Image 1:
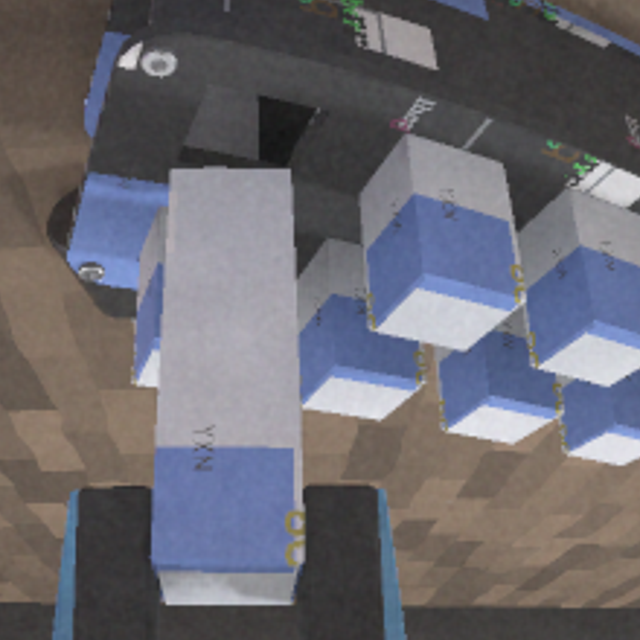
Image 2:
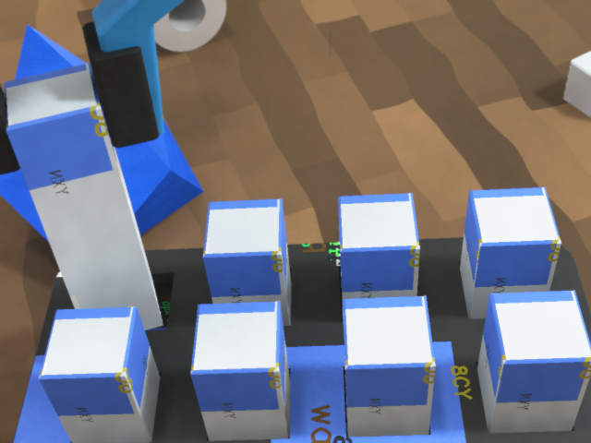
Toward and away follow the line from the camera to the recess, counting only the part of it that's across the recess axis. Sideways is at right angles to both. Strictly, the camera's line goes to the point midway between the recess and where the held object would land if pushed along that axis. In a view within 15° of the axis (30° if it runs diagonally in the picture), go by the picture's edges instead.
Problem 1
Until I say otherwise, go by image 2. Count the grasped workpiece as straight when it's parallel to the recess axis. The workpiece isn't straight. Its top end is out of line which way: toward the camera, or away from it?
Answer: away
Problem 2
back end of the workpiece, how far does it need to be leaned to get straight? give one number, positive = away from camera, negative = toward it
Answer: -5°
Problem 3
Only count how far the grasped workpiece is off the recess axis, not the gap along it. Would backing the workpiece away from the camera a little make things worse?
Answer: No
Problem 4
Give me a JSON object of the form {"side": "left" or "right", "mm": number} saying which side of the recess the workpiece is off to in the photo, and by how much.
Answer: {"side": "left", "mm": 4}
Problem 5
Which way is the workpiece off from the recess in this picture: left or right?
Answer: left
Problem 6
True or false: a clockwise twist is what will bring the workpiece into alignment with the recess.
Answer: True
